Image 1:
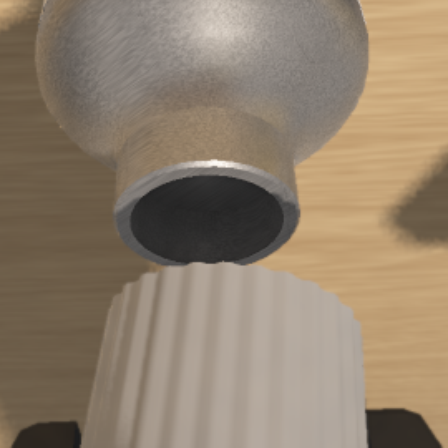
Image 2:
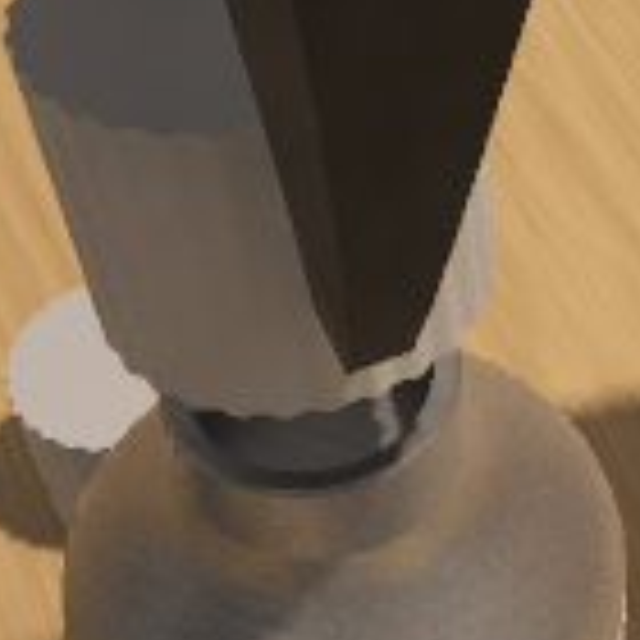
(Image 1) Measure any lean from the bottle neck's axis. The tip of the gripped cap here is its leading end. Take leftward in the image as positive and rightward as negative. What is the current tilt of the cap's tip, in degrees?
-7°

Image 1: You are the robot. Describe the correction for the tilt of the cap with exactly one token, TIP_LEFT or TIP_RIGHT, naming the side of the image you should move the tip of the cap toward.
TIP_LEFT

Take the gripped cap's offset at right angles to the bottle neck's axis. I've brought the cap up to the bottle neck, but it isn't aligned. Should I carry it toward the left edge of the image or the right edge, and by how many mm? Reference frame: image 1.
The left edge, 3 mm
